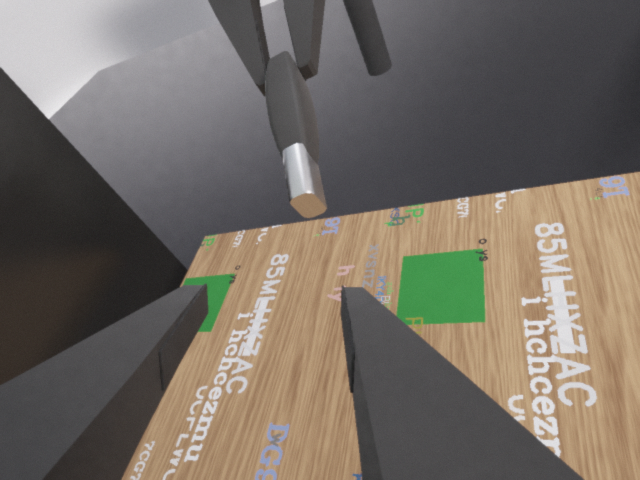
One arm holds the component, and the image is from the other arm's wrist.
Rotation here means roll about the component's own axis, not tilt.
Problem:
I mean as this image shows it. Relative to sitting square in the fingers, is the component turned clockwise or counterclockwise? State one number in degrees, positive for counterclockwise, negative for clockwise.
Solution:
5
